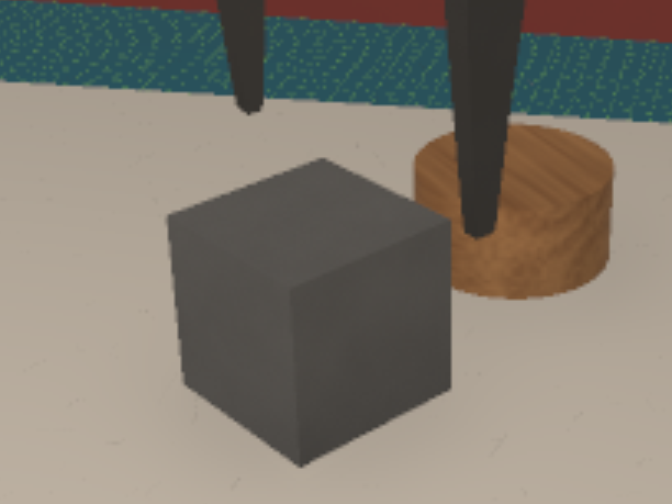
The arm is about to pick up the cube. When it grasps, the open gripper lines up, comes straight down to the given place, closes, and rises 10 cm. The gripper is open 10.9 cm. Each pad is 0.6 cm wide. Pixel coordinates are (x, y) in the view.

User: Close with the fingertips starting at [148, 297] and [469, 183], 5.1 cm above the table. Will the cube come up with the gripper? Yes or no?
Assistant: Yes
